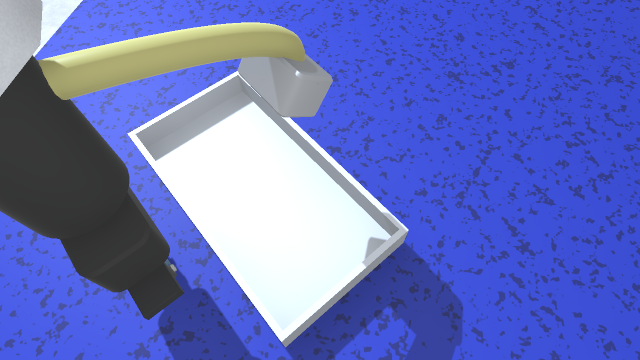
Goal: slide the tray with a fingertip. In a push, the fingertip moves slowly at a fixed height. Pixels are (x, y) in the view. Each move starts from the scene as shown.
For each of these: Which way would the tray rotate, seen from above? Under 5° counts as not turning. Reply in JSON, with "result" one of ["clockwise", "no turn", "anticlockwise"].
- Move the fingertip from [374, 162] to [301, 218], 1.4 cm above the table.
{"result": "clockwise"}
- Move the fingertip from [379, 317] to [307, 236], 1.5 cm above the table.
{"result": "no turn"}
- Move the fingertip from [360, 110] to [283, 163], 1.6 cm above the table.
{"result": "no turn"}
